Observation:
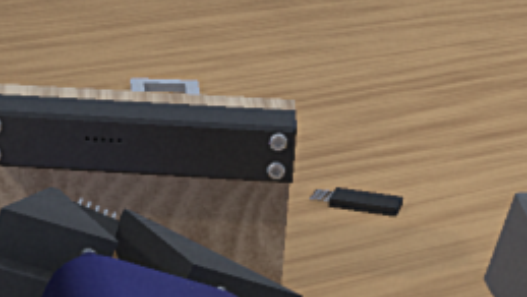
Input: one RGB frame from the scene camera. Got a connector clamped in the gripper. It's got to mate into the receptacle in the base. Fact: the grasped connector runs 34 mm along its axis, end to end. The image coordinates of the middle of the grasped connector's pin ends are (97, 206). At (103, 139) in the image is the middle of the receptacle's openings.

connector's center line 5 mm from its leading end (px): (95, 212)
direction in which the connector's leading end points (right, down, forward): [0.15, -0.34, 0.93]
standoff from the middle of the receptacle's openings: 61.6 mm
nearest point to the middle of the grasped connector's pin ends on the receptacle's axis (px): (86, 209)
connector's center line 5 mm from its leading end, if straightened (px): (96, 213)
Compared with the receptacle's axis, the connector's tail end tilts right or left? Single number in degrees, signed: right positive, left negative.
-2
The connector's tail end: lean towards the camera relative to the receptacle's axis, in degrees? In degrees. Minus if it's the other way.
0
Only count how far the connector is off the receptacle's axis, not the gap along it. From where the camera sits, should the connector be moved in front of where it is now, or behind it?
behind
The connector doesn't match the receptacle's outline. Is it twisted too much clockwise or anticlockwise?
clockwise
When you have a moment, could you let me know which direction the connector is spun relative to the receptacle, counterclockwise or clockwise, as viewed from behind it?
Clockwise
